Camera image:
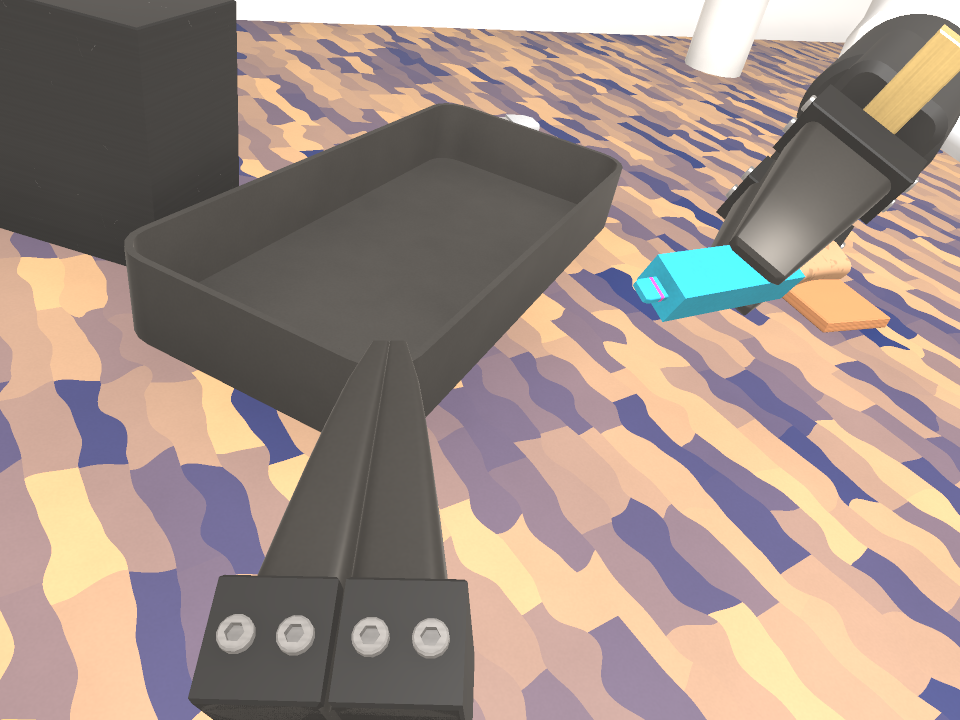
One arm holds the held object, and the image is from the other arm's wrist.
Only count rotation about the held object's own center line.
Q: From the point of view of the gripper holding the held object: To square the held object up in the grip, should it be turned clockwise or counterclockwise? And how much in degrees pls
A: 0°
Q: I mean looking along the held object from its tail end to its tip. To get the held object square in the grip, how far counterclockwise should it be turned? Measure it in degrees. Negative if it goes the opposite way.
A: 0
